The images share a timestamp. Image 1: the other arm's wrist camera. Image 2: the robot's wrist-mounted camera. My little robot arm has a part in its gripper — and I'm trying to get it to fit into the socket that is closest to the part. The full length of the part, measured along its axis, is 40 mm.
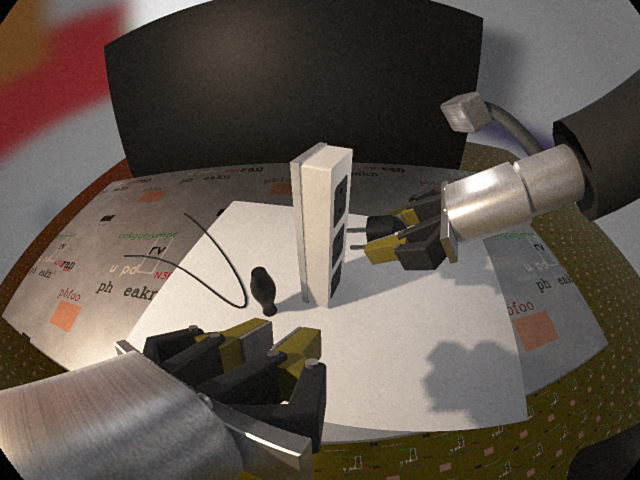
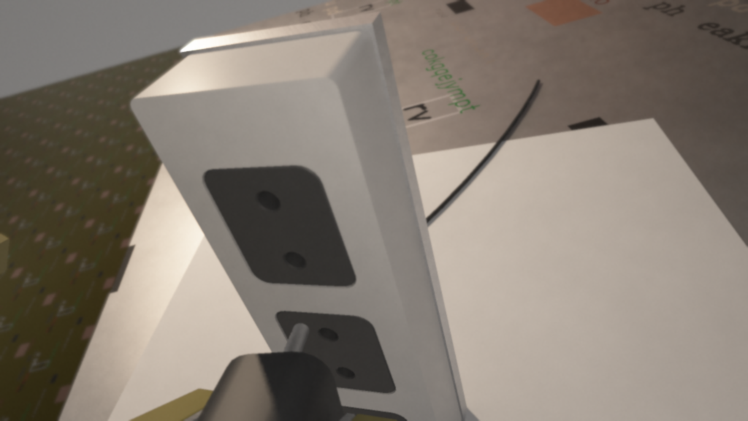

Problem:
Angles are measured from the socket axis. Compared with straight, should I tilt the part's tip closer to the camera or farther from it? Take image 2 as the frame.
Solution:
Closer to the camera.
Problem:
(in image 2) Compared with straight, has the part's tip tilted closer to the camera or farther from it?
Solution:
Farther from the camera.
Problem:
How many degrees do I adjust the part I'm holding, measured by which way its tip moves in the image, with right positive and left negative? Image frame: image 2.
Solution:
2.6°
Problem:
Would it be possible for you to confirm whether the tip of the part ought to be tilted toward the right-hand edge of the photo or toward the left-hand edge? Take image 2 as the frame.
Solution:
It ought to be tilted toward the right-hand edge.
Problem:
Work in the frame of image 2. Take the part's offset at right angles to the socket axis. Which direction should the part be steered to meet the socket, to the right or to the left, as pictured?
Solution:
It should be steered to the right.
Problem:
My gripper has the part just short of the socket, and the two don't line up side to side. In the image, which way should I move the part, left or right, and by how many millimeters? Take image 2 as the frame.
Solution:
Right, 6.8 mm
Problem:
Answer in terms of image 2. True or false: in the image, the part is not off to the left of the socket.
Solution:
False
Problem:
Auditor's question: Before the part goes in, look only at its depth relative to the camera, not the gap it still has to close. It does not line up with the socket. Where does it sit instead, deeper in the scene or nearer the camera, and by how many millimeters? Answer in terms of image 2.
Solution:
Nearer the camera, 10.5 mm
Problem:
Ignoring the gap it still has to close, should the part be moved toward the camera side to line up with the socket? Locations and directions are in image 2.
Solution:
No
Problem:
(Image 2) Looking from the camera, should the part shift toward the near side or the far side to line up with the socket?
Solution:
Far side
